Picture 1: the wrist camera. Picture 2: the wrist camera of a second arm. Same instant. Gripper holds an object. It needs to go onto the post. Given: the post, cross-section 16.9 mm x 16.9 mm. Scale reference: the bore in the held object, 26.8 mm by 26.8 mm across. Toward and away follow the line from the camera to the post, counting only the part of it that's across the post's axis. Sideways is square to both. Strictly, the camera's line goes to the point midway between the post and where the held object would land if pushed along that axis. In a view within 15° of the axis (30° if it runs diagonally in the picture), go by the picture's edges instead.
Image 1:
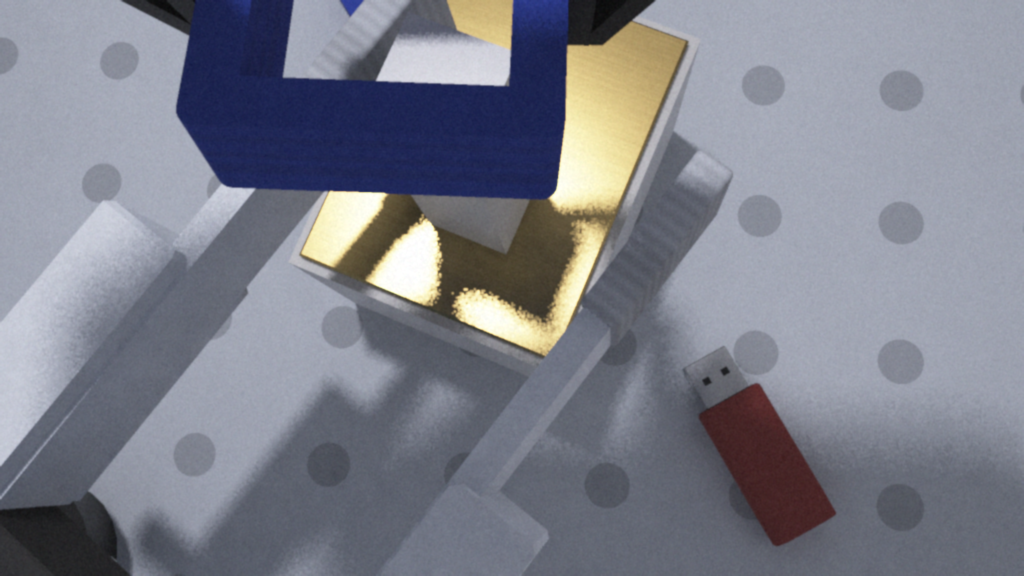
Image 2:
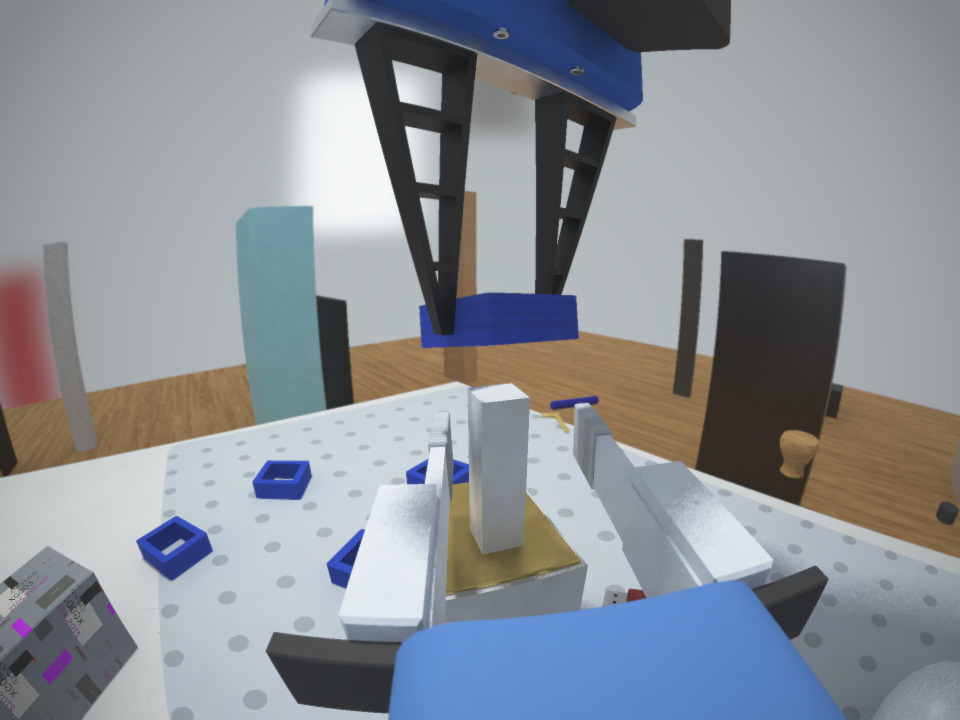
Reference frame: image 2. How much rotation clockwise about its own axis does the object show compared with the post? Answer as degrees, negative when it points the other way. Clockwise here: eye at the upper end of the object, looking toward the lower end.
-21
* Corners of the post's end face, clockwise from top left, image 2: (467, 387), (511, 383), (529, 397), (481, 403)
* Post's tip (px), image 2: (497, 392)
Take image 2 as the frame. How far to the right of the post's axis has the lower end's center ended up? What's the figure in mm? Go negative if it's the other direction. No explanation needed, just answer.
0.4
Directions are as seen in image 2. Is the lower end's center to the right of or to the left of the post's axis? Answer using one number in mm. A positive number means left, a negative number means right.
-0.4
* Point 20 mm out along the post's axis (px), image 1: (412, 21)
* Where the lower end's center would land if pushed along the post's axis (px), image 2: (498, 395)
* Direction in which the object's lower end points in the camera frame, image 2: [0.06, 1.00, 0.06]
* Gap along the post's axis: 18.1 mm
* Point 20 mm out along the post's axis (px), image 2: (498, 335)
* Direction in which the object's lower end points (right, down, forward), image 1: [-0.01, 0.34, 0.94]
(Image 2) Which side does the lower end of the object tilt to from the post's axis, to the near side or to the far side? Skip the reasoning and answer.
Near side
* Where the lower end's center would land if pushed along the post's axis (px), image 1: (425, 103)
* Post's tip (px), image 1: (438, 85)
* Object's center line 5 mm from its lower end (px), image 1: (395, 23)
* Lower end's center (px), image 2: (499, 343)
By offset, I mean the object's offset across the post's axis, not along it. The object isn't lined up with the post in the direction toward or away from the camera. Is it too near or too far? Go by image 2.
Too near
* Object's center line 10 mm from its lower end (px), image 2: (497, 313)
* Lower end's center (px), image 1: (400, 49)
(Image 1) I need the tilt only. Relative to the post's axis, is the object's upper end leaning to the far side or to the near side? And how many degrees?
8° to the far side
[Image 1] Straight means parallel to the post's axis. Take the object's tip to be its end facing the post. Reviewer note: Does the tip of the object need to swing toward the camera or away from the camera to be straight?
The tip needs to swing 8° away from the camera.
